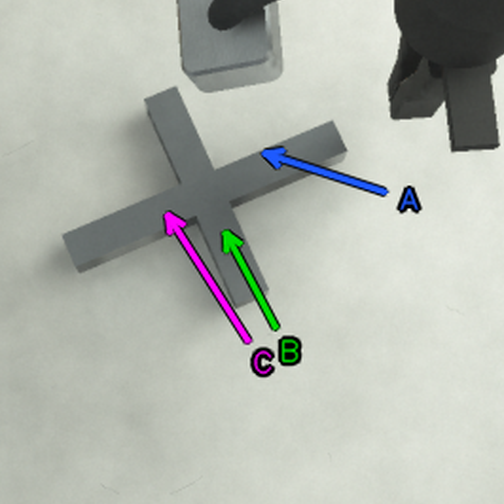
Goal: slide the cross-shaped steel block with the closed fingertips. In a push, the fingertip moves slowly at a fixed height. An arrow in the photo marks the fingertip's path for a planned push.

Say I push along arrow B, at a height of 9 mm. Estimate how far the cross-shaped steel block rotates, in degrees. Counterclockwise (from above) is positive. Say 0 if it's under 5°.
0
